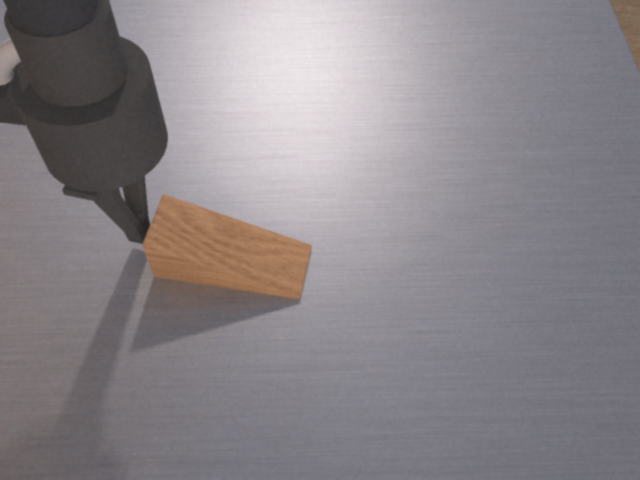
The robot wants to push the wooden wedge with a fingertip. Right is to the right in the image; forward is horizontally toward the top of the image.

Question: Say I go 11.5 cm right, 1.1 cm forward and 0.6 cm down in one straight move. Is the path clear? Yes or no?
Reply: No
